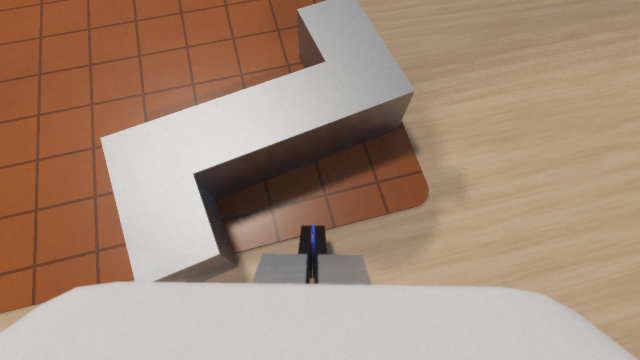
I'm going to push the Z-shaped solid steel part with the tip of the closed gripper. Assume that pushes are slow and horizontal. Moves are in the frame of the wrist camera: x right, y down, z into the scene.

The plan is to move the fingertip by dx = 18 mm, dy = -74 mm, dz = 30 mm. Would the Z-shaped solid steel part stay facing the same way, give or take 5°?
No.

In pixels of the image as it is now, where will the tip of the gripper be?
(349, 89)
